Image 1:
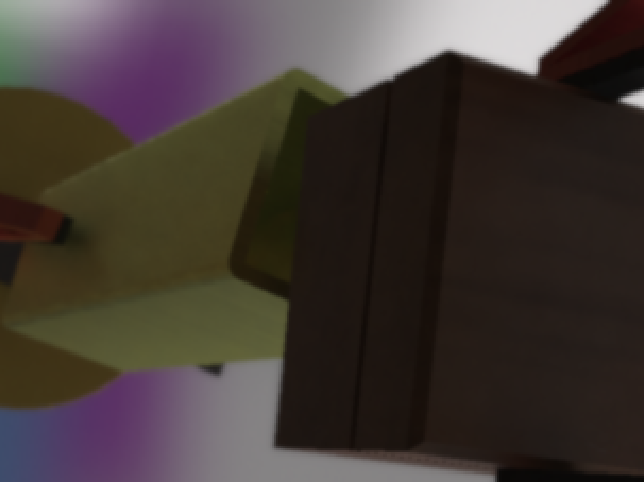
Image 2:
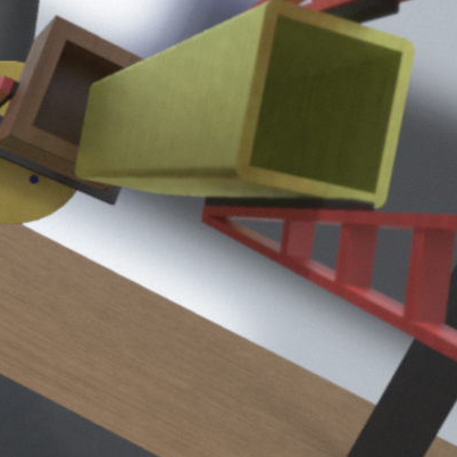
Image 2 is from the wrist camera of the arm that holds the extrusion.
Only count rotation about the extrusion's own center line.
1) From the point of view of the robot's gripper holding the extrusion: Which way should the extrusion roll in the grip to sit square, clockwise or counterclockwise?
Counterclockwise
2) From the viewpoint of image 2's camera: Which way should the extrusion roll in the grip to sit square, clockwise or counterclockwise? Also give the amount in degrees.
3° counterclockwise
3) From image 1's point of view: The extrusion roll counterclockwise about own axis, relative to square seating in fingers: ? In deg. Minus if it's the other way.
3
